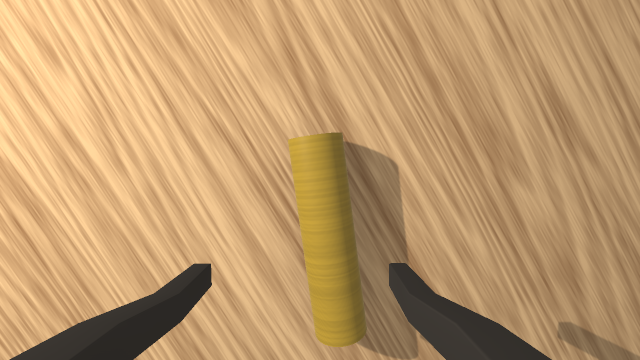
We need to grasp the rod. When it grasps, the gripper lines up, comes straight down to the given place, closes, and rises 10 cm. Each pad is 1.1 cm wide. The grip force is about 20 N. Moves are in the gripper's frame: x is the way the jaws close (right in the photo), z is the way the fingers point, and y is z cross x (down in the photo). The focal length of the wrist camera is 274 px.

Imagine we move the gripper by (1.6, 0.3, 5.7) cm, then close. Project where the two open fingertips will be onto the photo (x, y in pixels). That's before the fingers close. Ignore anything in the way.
(268, 242) and (392, 242)

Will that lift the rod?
No

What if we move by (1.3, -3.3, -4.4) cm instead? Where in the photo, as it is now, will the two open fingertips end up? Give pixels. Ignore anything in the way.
(192, 231) and (468, 231)

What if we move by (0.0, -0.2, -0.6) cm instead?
(205, 275) and (392, 275)

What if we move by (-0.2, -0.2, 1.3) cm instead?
(217, 260) and (379, 260)

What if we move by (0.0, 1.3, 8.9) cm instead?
(255, 243) and (360, 242)
